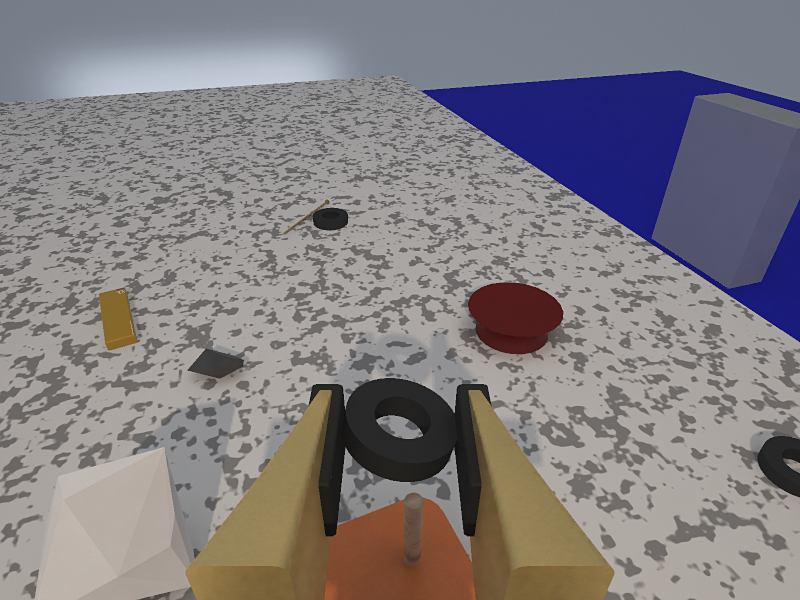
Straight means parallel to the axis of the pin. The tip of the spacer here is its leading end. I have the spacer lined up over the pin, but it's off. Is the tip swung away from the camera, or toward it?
Toward the camera.
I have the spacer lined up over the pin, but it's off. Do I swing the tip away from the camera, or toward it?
Away from the camera.
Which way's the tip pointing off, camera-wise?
Toward the camera.
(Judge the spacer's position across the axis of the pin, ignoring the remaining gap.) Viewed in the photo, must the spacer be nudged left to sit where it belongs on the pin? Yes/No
No
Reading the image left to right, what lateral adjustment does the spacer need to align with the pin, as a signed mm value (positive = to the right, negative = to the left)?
+5.0 mm
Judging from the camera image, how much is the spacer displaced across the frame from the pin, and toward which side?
5.0 mm toward the left
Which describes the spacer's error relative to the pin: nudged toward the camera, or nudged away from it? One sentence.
It's nudged toward the camera.
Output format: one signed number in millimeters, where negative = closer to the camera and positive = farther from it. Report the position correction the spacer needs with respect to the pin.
14.2
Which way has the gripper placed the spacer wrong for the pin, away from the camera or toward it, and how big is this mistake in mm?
Toward the camera, 14.2 mm.
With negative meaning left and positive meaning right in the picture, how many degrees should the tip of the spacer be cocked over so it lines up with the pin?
13°
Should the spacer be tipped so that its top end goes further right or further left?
left
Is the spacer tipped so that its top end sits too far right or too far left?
right
